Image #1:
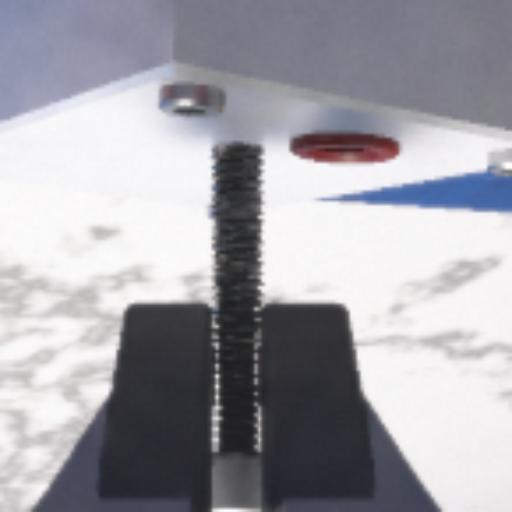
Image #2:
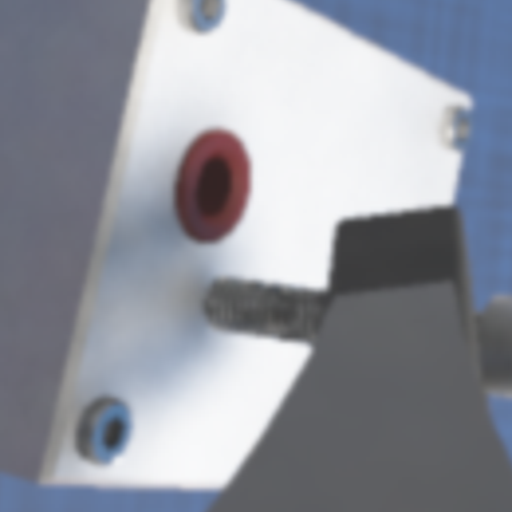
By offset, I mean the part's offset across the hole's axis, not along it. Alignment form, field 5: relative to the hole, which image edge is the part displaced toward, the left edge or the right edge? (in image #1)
Left edge
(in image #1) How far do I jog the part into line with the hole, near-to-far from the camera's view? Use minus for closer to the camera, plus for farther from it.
+3.8 mm
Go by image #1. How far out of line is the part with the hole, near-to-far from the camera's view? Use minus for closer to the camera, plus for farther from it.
-3.8 mm
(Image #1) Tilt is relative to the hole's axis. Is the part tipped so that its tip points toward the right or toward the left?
Its tip points toward the left.
